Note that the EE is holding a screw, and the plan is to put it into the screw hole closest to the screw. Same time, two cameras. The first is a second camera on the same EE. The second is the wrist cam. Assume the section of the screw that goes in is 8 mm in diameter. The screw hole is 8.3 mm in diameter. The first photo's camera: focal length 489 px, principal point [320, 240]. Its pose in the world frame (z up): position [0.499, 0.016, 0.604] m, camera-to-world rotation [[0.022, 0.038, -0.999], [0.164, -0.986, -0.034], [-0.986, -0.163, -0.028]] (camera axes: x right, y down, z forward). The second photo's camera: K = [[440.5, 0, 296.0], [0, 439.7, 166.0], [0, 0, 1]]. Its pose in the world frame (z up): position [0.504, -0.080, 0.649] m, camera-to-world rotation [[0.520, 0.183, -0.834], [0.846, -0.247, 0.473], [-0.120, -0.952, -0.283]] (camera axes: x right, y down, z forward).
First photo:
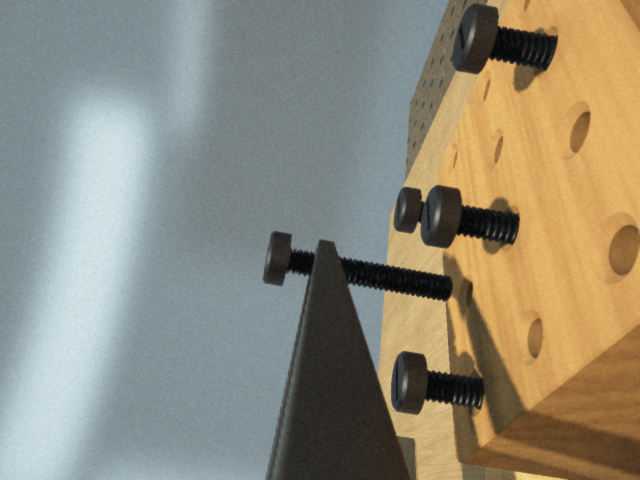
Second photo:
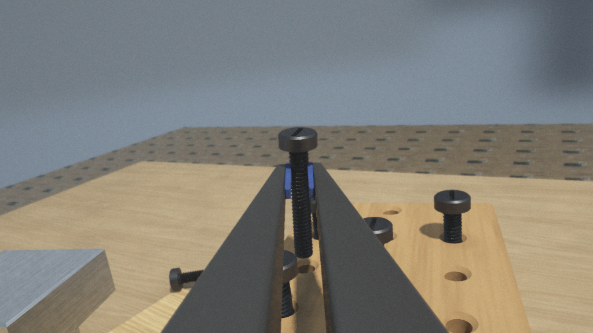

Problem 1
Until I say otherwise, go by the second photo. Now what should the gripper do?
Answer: Swing the screw's back end 3.8° left and 4.2° farther from the camera, pivoting on its tip. Move the screw 1 mm closer to the camera. Then slide it straight in.
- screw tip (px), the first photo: [447, 288]
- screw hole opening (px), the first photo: [465, 294]
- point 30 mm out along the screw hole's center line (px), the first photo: [365, 277]
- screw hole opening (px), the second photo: [305, 266]
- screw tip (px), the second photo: [303, 254]
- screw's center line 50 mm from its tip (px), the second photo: [298, 142]
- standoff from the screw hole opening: 5 mm
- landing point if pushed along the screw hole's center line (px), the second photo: [305, 264]
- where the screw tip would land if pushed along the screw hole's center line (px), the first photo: [464, 291]
